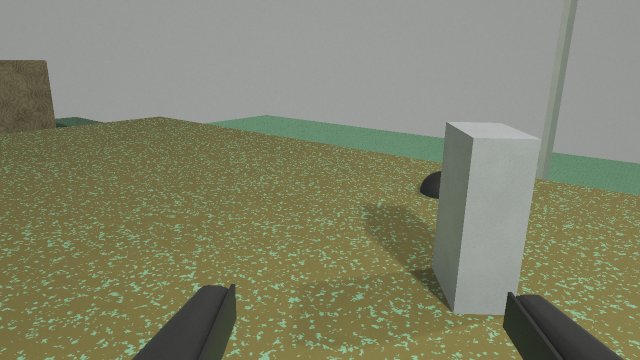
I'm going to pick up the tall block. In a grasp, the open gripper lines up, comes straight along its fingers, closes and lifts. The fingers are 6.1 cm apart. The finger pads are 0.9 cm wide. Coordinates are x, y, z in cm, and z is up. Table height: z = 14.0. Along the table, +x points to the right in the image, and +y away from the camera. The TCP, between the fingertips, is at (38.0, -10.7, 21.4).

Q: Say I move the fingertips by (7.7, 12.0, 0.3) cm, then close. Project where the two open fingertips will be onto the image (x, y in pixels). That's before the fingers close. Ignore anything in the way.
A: (437, 165) and (562, 168)

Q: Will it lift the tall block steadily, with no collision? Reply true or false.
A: true
